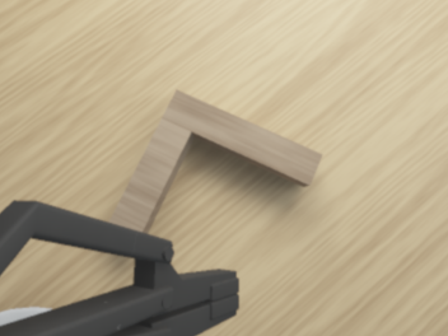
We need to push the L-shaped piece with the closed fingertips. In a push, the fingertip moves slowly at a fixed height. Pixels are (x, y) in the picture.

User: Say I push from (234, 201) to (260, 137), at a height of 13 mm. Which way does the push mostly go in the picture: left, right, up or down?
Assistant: up

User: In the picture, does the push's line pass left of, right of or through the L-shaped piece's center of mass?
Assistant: Right of it

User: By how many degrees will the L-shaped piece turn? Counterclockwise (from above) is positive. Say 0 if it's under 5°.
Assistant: 18
